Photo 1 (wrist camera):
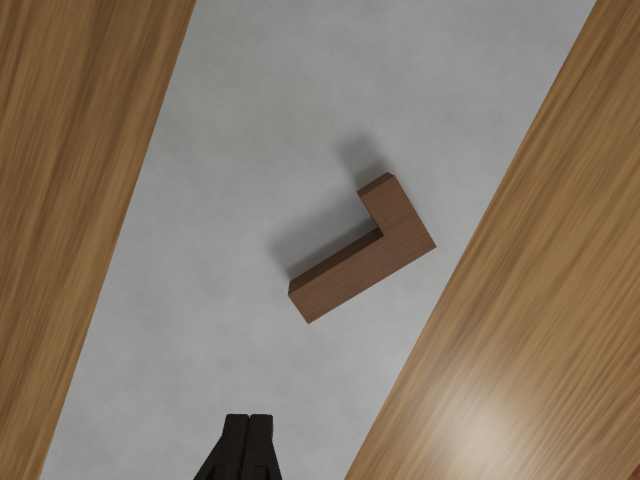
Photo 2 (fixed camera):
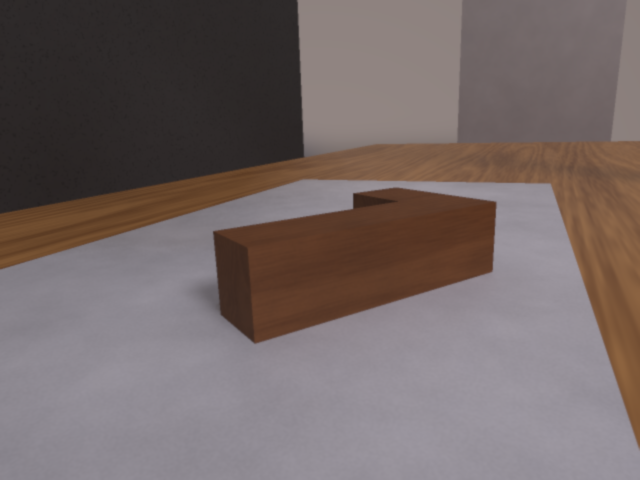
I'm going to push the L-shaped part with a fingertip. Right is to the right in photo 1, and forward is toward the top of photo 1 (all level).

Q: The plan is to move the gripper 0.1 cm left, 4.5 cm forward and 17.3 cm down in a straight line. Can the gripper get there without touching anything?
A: Yes.
